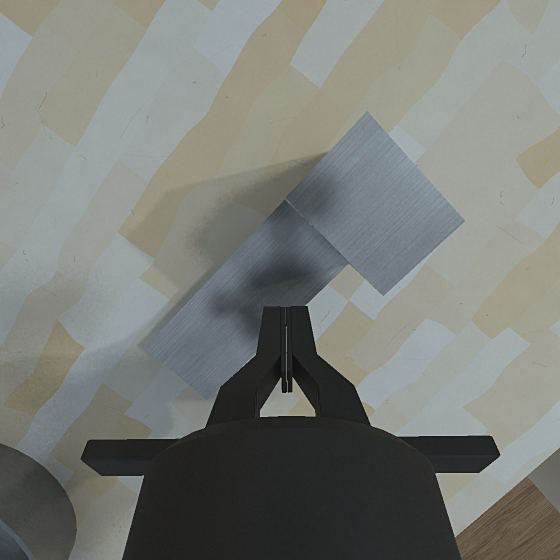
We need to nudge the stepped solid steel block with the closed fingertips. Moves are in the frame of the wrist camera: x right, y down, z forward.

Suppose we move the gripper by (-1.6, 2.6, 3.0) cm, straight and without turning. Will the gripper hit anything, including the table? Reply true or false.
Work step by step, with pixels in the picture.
Path of the gripper's tip: (285, 318) to (254, 361)
Height above the table: 4.7 cm to 2.4 cm
Nothing is in the way.
Answer: false

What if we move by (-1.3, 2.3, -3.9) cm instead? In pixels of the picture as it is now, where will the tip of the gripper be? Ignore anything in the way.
(247, 406)

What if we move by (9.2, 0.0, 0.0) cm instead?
(498, 318)

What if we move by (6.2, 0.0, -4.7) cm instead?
(504, 337)

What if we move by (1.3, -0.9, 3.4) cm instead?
(308, 294)
